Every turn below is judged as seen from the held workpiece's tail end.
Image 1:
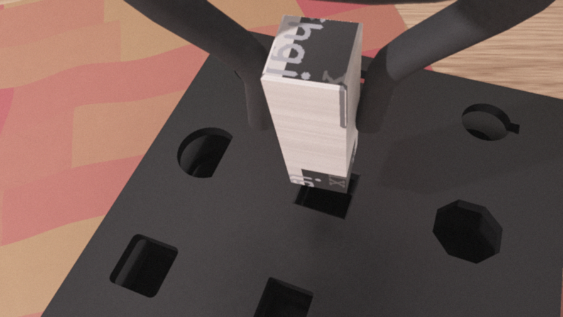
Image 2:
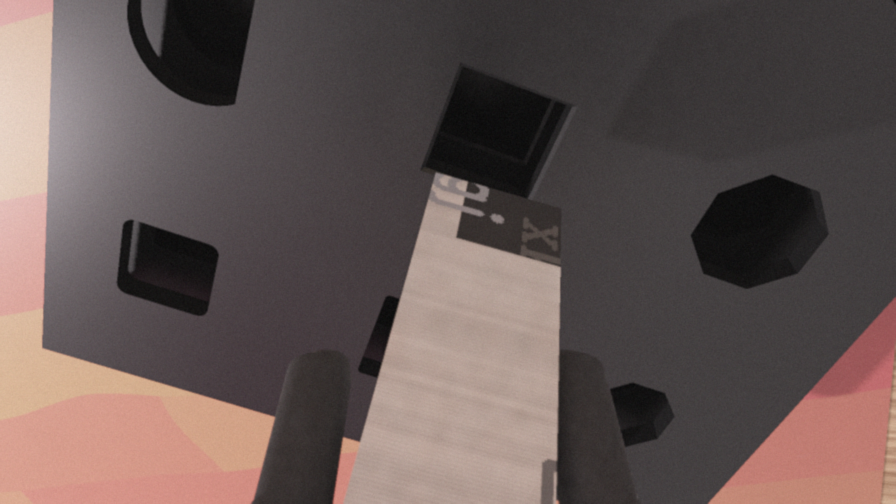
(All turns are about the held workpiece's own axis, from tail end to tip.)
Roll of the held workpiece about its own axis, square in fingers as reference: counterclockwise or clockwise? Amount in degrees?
clockwise, 13.7 degrees
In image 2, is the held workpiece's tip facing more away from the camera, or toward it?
away
